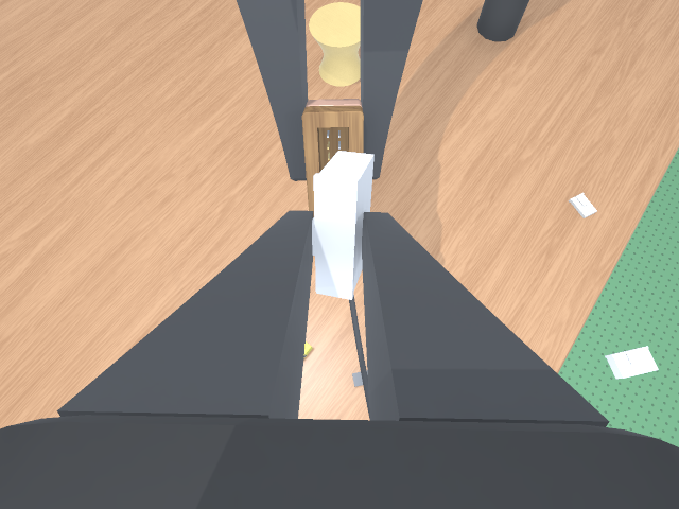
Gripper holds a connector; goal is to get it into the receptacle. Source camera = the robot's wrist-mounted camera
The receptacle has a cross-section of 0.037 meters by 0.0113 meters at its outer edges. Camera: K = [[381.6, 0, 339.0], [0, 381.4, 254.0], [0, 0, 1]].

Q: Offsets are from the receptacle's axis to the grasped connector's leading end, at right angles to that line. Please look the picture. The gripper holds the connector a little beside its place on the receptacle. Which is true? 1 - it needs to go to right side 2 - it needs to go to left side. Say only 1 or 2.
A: 2
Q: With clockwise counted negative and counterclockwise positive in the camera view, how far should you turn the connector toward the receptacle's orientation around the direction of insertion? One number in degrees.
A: +2.4°
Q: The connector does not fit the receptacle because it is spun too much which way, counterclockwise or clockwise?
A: clockwise
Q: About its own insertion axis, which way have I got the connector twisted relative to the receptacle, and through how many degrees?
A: Clockwise, through 2.4 degrees.
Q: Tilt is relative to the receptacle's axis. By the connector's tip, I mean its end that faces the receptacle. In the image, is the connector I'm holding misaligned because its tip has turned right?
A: Yes
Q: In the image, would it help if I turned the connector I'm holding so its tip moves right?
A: No
